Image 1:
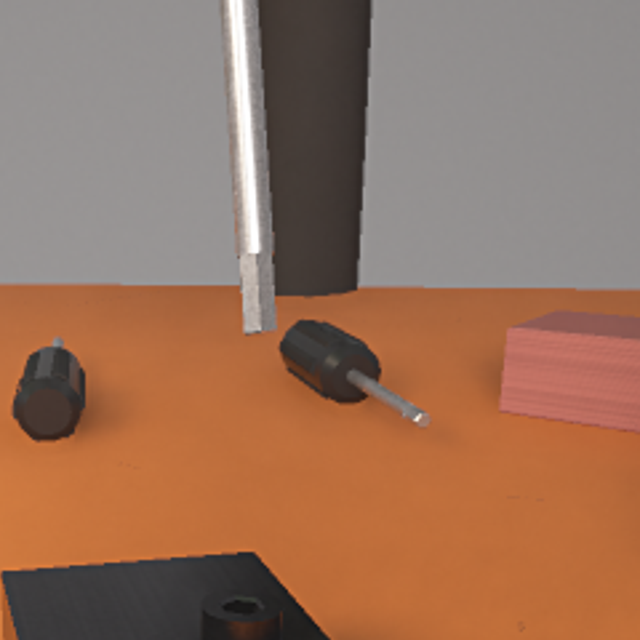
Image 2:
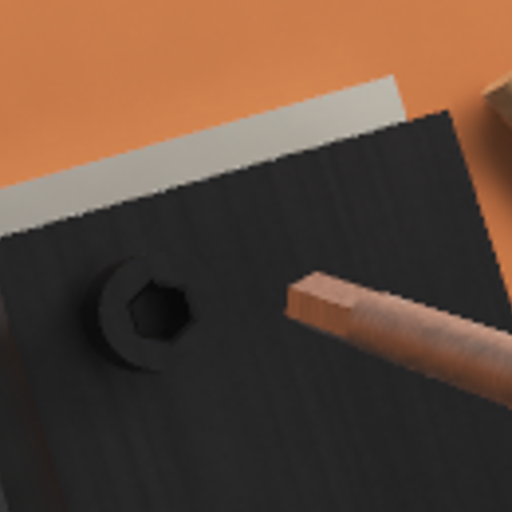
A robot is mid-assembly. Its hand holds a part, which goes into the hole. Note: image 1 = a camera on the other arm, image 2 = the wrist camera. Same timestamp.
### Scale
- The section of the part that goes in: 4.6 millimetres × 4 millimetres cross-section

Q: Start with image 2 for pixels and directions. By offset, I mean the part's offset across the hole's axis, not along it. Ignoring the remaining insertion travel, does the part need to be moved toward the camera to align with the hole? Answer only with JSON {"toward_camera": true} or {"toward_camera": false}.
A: {"toward_camera": false}
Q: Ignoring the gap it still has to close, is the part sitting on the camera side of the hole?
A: Yes
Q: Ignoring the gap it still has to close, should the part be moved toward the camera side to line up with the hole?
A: No
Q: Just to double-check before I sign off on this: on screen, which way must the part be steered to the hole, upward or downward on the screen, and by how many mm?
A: Upward, 0.9 mm
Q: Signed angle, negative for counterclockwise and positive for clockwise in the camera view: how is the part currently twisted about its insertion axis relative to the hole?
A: 16.3°
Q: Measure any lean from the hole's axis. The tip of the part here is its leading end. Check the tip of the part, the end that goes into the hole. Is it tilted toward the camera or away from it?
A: Toward the camera
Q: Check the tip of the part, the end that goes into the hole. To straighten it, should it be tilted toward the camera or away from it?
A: Away from it
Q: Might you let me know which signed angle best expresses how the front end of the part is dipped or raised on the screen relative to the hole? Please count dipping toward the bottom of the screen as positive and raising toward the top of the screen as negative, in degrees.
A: -14.1°
